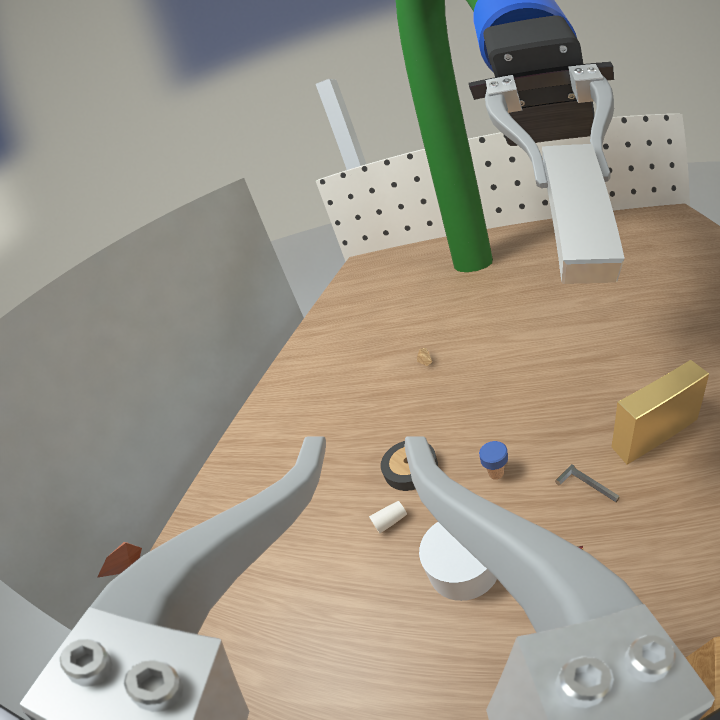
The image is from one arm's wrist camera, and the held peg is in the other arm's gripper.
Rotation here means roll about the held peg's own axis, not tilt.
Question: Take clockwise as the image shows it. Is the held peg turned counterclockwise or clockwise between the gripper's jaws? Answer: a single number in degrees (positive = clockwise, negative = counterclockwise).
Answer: 4.7

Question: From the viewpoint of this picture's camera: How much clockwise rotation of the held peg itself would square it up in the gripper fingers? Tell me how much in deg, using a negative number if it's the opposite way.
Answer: -4.7
